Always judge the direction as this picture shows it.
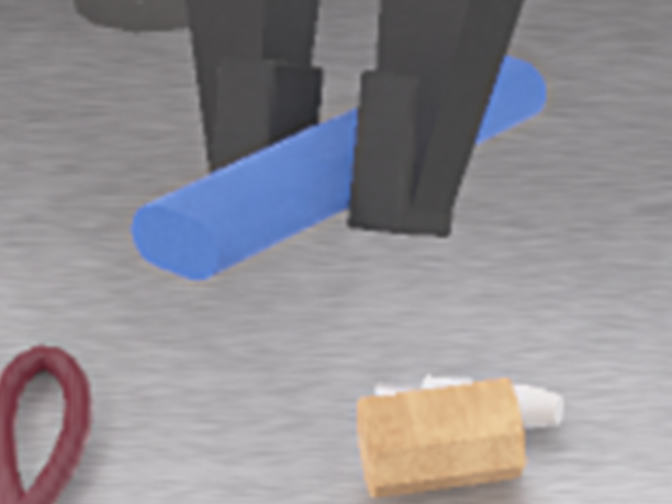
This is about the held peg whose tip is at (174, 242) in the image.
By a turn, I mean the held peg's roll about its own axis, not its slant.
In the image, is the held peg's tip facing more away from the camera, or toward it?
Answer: toward

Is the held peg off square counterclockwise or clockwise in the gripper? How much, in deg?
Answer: clockwise, 13 degrees

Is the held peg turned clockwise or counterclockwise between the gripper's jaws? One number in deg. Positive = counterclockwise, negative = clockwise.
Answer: -13
